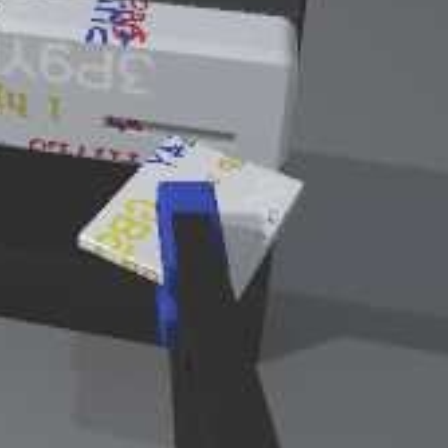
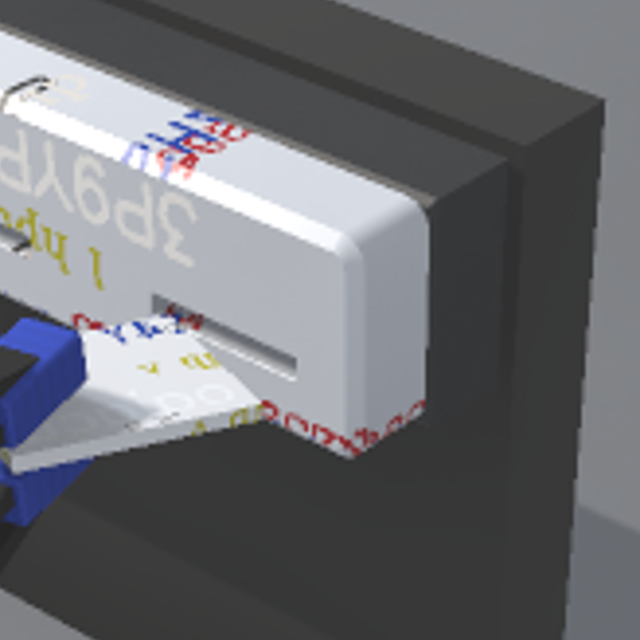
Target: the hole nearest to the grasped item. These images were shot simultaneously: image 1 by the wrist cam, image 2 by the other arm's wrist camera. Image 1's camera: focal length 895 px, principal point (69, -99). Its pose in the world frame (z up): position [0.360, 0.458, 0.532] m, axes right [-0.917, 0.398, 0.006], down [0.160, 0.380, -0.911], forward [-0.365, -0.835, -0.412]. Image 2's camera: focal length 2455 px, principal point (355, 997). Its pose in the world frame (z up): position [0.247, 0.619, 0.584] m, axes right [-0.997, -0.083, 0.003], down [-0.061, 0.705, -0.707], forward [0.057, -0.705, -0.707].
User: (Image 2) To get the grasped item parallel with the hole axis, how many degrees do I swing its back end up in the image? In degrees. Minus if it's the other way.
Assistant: -17
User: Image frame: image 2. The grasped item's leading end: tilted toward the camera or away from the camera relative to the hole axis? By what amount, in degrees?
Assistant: toward, 12 deg
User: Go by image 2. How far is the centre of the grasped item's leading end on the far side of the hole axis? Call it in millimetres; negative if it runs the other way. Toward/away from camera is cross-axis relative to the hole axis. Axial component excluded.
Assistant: -14.2
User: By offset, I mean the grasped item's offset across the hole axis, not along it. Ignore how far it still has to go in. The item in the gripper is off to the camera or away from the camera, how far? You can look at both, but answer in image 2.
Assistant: To the camera, 14.2 mm.
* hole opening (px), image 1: (168, 131)
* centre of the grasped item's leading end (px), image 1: (235, 161)
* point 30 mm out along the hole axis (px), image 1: (148, 248)
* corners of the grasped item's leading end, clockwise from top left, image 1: (172, 133), (304, 182), (302, 192), (171, 143)
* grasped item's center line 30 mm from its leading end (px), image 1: (156, 265)
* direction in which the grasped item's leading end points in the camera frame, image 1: [0.53, -0.27, 0.81]
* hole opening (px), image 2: (222, 336)
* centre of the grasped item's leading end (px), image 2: (216, 366)
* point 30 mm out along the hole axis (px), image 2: (55, 433)
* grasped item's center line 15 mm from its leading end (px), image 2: (103, 389)
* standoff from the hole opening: 14.5 mm
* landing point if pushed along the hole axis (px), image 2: (295, 319)
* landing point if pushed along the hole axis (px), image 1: (238, 110)
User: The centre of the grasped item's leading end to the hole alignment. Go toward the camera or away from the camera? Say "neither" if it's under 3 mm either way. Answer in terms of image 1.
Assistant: away
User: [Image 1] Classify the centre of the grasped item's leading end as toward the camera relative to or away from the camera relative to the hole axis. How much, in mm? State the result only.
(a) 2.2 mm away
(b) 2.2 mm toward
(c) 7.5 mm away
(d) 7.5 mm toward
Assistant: d
